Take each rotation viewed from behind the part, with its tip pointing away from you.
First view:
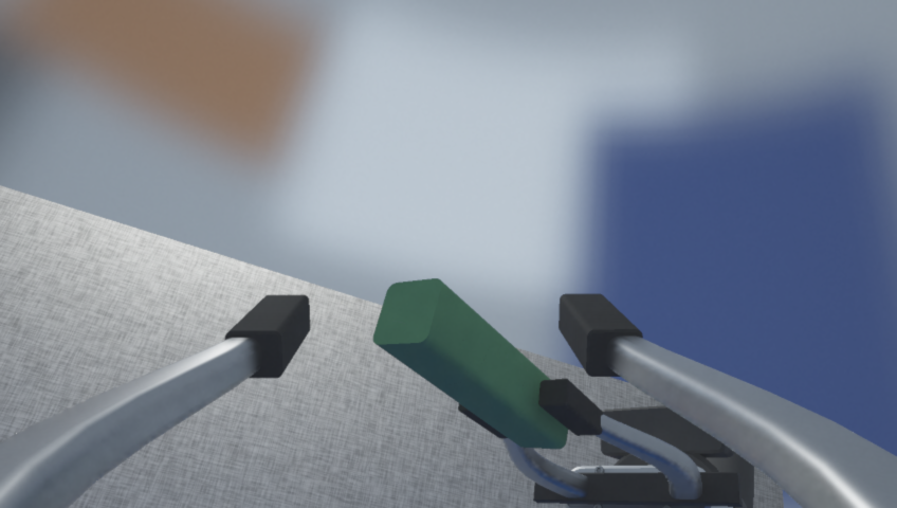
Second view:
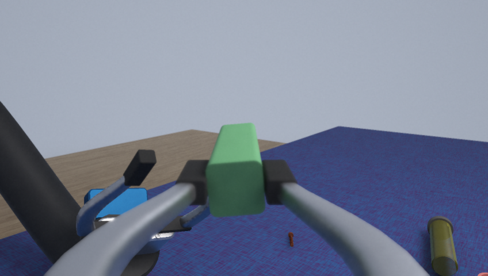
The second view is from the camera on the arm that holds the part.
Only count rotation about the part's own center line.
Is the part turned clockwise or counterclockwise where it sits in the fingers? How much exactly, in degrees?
5° counterclockwise
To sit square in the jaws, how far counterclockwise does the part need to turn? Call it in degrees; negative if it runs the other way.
-5
